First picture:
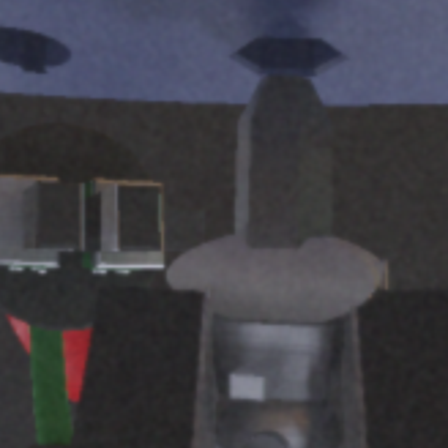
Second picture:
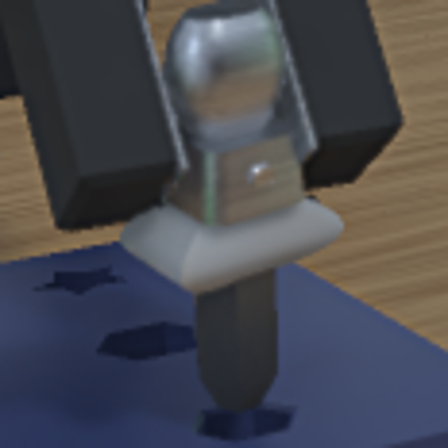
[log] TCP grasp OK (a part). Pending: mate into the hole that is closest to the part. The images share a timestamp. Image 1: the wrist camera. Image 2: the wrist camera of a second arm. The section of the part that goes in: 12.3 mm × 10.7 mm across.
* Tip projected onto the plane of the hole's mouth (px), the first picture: [285, 57]
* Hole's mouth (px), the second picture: [243, 420]
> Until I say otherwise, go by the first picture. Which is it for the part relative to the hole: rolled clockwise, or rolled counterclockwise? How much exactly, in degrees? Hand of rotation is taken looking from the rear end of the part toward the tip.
12° counterclockwise
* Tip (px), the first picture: [285, 78]
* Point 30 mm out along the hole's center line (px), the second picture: [221, 210]
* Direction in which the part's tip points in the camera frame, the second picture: [0.02, 0.87, 0.48]
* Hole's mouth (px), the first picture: [288, 57]
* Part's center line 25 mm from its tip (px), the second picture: [232, 236]
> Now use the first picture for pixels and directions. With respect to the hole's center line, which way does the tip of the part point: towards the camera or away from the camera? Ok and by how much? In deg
11° towards
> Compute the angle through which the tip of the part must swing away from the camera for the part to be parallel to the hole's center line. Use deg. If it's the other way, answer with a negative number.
+11
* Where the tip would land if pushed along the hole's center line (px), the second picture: [241, 420]
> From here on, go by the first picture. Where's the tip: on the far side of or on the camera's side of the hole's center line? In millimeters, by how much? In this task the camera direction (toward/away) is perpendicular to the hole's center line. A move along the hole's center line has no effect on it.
0.1 mm to the camera's side
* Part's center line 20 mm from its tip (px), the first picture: [282, 232]
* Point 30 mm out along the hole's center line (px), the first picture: [286, 287]
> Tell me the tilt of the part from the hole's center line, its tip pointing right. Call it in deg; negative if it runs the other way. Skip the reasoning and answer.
+1
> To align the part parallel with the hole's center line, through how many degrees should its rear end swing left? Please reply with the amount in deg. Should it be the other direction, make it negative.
-1
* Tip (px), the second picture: [239, 400]
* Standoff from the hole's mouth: 2.9 mm
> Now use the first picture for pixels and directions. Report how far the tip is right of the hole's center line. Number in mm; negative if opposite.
-0.4
